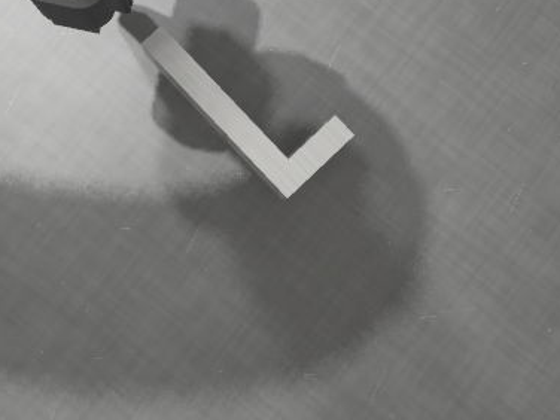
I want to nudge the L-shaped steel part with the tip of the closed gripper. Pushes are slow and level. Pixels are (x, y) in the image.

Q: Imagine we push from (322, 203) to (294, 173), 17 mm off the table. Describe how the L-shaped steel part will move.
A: It slides along with almost no turn.
